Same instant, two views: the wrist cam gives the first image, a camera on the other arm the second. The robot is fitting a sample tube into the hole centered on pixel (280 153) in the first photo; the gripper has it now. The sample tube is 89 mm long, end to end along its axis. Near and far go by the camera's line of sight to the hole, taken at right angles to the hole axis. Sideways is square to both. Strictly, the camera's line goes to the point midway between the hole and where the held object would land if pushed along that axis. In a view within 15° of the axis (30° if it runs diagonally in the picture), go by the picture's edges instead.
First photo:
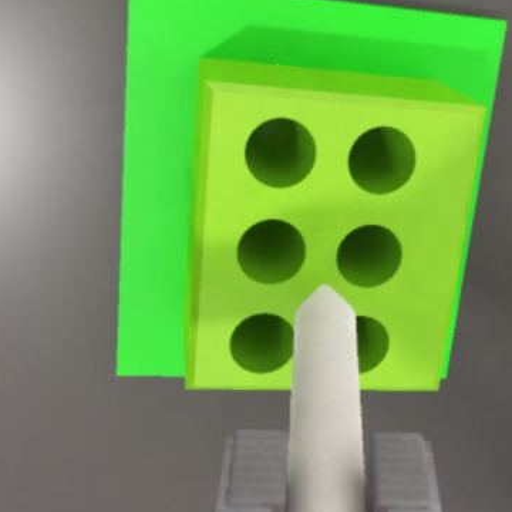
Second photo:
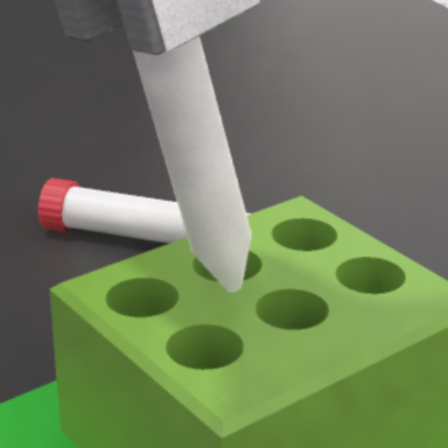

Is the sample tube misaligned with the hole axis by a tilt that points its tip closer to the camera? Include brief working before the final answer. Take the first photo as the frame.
Tip at x=324, y=290
50 mm back along its center line: x=325, y=438
If it were straight, that would be at x=372, y=397
The difference has a component of 21.0 px farther from the camera
At about 4.71 px/mm, that's 21.0 / 4.71 = 4.5 mm
Its back end leans asin(4.5 / 50) = 5° that way, so its tip points closer to the camera
Answer: yes
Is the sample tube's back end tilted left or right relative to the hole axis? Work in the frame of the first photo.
left
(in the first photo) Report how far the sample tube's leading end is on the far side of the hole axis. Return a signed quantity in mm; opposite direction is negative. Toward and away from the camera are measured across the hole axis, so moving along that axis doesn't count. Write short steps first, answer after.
The first photo: tip at x=324, y=290, hole at x=280, y=153
The second photo: tip at x=234, y=287, hole at x=304, y=234
Let g be the gap along the axis, d the offset away from the first photo's camera, and s the offset to the right in the first photo
s ≈ -4.5 mm
In the first photo it looks 32.8 mm out along the axis: 0.26 g + 0.96 d + 0.04 s = 32.8
In the second photo it looks -12.4 mm out along the axis: 0.87 g - 0.47 d - 0.16 s = -12.4
Solving: g = 3.0 mm, d = 33.5 mm
Answer: 33.5
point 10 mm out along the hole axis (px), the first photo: x=286, y=164
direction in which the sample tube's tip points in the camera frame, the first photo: [-0.04, -0.50, 0.87]
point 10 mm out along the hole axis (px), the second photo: x=305, y=197
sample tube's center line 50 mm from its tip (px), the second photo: x=176, y=79
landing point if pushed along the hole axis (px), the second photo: x=233, y=299
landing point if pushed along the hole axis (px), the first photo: x=322, y=285
